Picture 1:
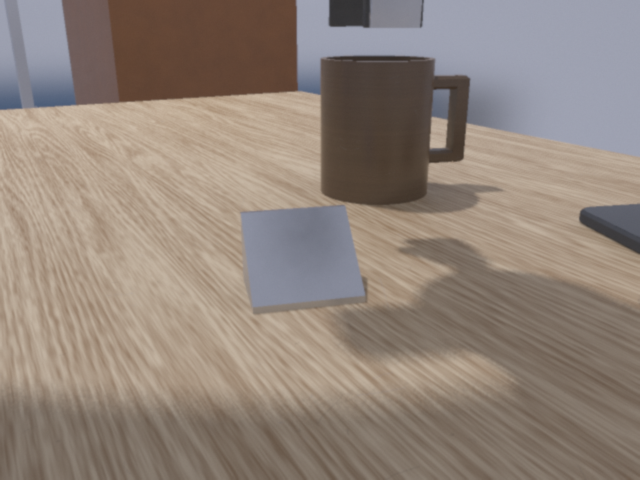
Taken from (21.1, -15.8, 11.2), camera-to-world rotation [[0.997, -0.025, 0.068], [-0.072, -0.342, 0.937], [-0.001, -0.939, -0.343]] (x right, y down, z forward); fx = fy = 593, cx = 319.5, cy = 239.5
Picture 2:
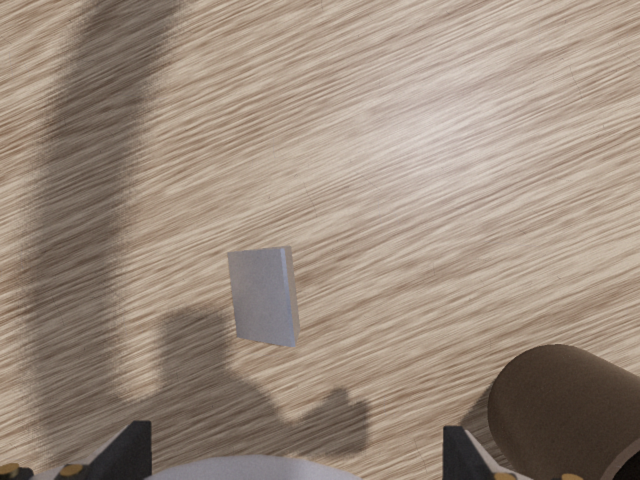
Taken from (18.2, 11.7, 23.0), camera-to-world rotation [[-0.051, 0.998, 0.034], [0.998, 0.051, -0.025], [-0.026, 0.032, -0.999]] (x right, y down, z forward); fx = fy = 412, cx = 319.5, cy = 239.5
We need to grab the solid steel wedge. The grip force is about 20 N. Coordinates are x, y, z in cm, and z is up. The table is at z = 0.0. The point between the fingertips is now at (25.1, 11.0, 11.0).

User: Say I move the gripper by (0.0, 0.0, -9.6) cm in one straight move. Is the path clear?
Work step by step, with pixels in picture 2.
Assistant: Path of the gripper's tip: (295, 456) to (311, 355)
Height above the table: 11.0 cm to 1.4 cm
Nothing is in the way.
Answer: Yes

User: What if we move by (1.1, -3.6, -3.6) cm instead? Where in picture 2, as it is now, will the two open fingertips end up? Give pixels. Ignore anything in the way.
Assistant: (99, 425) and (319, 429)

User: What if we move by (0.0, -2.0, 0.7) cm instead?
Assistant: (69, 463) and (374, 469)

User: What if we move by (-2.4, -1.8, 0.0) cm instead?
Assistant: (95, 369) and (385, 373)

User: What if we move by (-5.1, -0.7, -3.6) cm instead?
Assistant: (181, 270) and (406, 271)

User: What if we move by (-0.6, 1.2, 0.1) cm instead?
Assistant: (192, 436) and (486, 442)
